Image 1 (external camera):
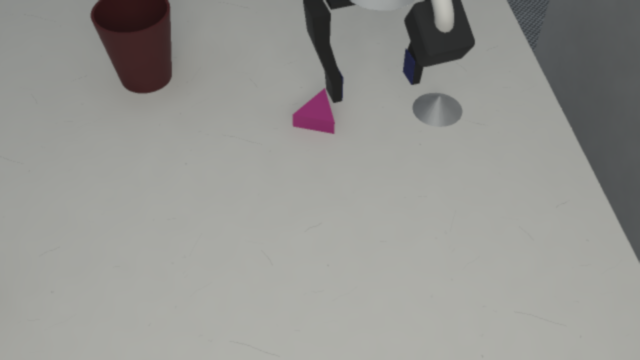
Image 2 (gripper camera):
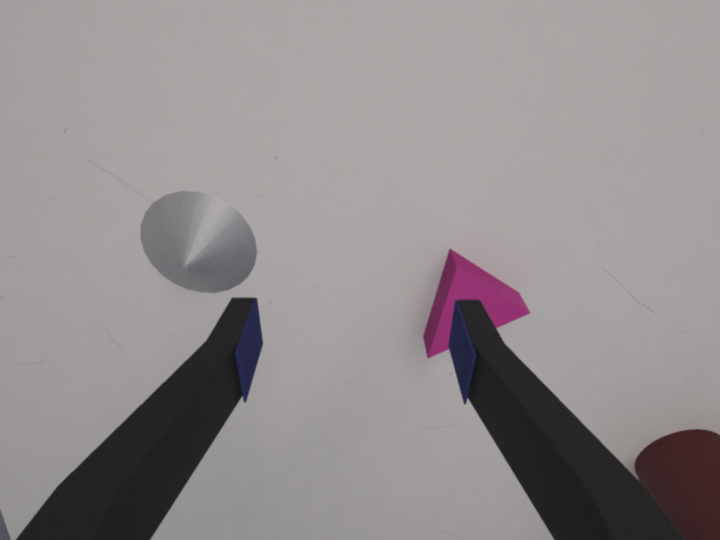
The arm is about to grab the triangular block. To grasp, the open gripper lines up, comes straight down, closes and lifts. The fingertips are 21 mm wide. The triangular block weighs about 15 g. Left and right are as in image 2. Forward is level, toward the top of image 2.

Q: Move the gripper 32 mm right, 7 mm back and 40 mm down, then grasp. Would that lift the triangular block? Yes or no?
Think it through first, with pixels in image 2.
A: Open fingertips: [349, 278] and [503, 280]
Their height above the table: 4 mm
Way in: a finger hits the triangular block at [510, 300].
Answer: No

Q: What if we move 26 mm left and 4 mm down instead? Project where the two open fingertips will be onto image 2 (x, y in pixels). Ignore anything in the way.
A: [193, 314] and [380, 316]

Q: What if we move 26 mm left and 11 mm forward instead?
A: [182, 296] and [381, 298]

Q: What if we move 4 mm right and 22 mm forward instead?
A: [263, 271] and [468, 273]

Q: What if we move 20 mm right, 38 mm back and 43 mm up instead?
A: [309, 492] and [524, 493]

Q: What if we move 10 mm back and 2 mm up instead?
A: [262, 344] and [449, 346]

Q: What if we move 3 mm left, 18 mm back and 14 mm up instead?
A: [249, 386] and [444, 387]

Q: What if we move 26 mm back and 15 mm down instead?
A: [274, 347] and [438, 348]
